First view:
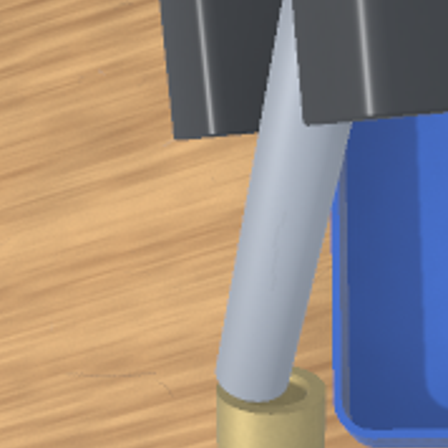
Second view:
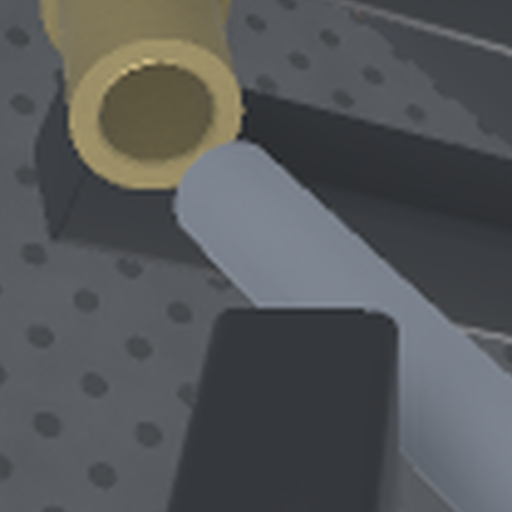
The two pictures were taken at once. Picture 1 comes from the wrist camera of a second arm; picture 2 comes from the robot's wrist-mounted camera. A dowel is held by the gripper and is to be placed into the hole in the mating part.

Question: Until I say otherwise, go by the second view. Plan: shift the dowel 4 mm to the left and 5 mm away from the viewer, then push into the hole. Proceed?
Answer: No. That move goes the wrong way. Swing the dowel's back end 20.5 degrees to the left, pivoting on its tip. Shift the dowel 4 mm to the left and 5 mm toward the viewer. Then push it straight in.
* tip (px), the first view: (252, 374)
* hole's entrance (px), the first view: (271, 387)
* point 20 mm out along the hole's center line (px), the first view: (271, 239)
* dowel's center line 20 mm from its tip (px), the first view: (280, 244)
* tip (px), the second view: (225, 191)
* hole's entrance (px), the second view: (156, 115)
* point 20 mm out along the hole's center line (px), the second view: (180, 249)
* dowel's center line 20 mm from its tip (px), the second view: (348, 311)
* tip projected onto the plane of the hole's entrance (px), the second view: (218, 159)
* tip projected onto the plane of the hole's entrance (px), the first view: (252, 412)
